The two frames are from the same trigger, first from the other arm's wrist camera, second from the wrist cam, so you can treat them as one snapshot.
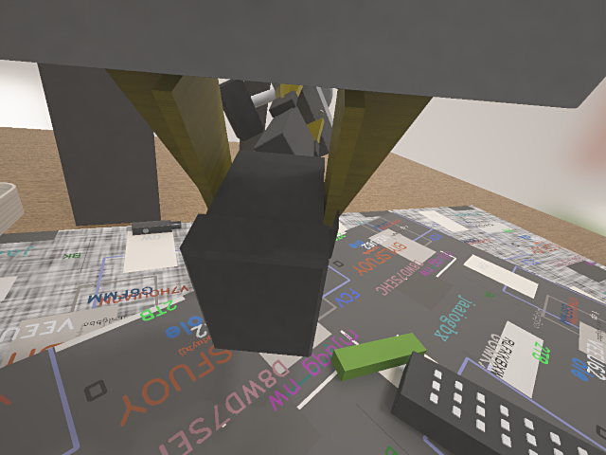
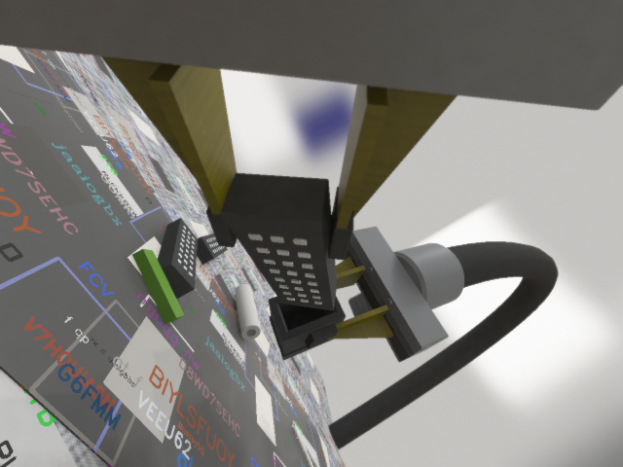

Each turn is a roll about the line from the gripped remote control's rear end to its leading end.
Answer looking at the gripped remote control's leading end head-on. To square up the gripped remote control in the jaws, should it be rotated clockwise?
yes

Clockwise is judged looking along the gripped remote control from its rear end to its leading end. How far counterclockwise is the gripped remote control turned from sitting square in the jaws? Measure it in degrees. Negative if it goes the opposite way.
-3.9

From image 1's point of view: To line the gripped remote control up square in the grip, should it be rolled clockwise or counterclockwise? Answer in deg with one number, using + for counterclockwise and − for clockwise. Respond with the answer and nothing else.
-3.9

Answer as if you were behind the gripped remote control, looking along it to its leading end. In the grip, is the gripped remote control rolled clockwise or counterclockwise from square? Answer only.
clockwise
